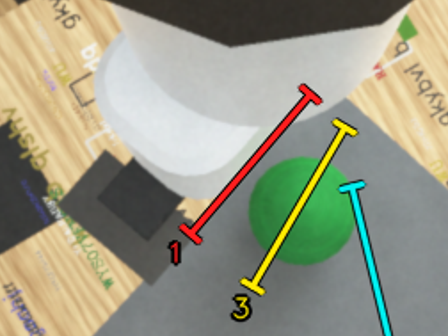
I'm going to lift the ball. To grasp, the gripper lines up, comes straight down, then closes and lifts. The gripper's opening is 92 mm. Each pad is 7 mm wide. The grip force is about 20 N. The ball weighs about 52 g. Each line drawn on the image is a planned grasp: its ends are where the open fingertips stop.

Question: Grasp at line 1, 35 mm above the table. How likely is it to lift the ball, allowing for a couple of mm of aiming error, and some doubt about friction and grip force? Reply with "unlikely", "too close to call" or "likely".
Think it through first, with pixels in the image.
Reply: Open fingertips: (190, 234) and (310, 94)
Way in: clear.
Between the pads: nothing. They close 5 mm to the side of it.
Answer: unlikely
